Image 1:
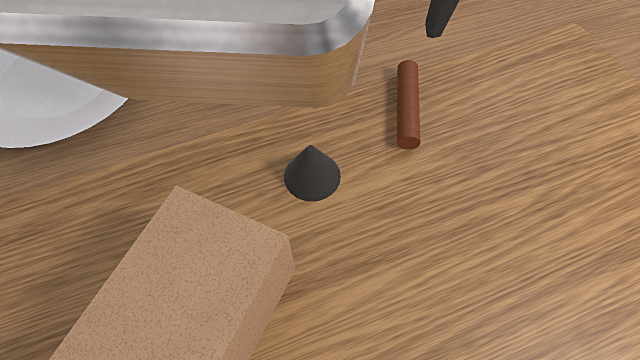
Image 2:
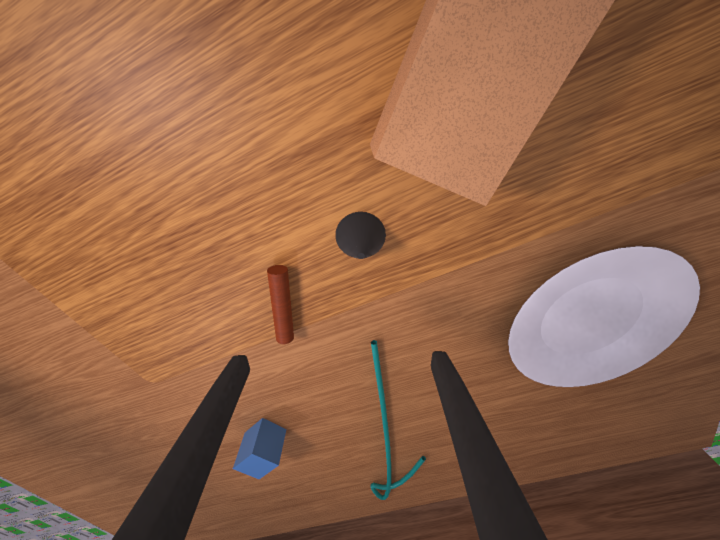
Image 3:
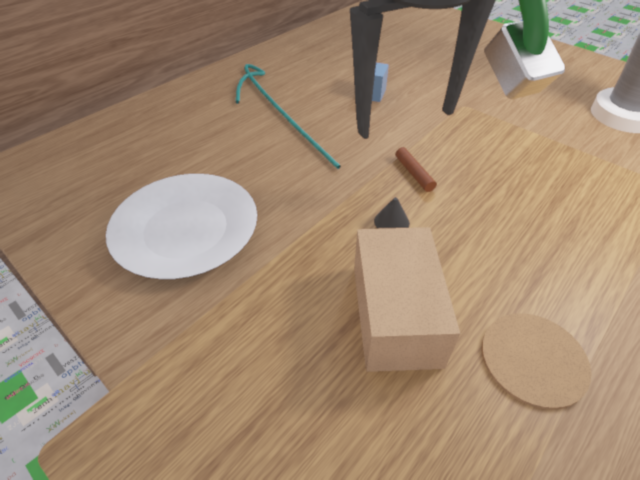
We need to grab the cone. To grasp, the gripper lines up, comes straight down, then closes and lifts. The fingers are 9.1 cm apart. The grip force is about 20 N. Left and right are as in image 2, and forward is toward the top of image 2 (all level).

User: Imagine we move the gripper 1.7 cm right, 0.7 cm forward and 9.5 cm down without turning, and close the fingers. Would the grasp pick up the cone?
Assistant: No.
